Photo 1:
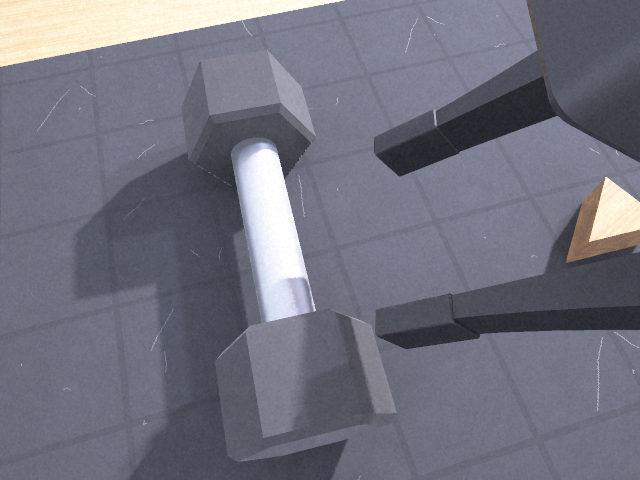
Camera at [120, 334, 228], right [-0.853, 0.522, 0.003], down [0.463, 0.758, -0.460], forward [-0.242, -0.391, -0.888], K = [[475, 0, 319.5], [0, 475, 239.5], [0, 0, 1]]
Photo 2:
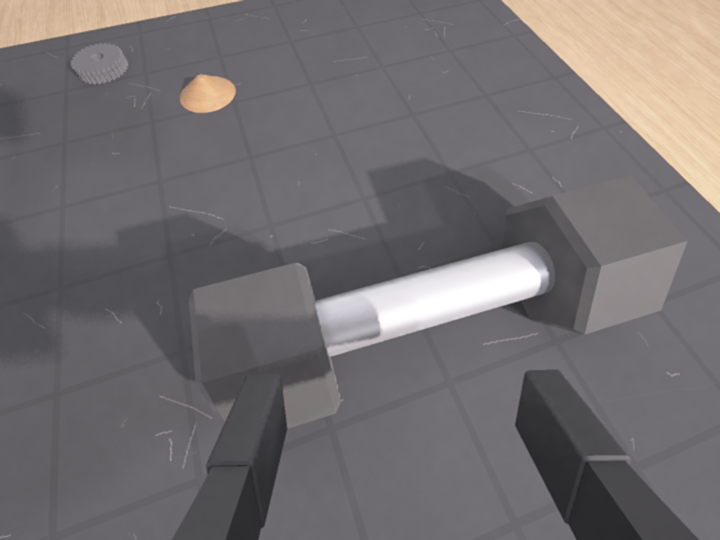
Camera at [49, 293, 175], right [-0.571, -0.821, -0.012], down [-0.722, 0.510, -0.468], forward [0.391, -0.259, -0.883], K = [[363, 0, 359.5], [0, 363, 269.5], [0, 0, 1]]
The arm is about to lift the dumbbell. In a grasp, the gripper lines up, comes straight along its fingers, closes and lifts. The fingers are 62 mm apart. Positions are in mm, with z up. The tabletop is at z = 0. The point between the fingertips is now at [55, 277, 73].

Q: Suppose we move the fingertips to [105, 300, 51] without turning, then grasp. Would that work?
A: No.

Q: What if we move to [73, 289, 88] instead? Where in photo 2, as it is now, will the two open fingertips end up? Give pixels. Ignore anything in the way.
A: [193, 360] and [452, 356]
